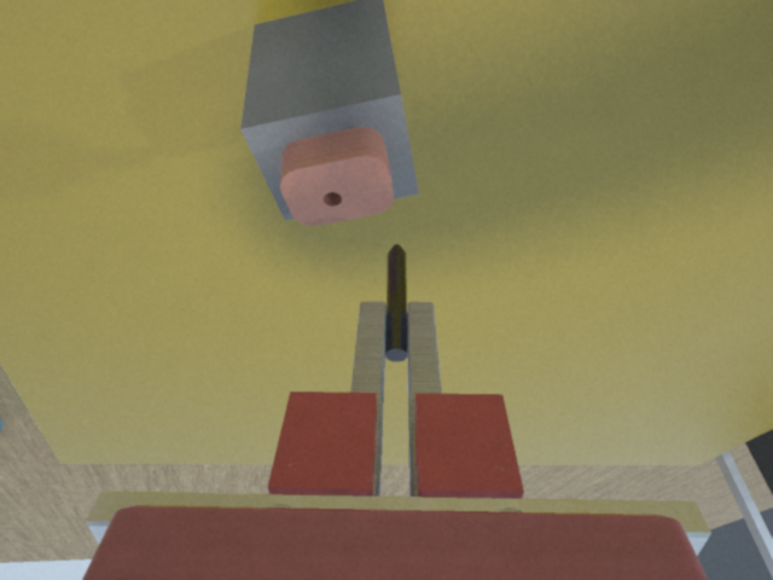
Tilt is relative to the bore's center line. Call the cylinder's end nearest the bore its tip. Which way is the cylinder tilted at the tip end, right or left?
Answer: Right
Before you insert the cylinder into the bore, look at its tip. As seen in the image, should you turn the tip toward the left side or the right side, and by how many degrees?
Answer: The left side, 6 degrees
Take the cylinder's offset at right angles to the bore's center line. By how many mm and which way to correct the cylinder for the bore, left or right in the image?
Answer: 18.2 mm left
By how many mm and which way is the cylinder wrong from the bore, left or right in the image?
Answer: 18.2 mm right
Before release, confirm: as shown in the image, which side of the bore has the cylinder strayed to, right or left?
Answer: Right
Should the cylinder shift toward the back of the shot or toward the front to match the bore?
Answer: Toward the front
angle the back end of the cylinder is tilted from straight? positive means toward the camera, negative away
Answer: +5°
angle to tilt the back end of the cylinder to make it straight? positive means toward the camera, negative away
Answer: -5°
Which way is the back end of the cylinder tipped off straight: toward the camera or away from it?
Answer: The back end is tipped toward the camera.
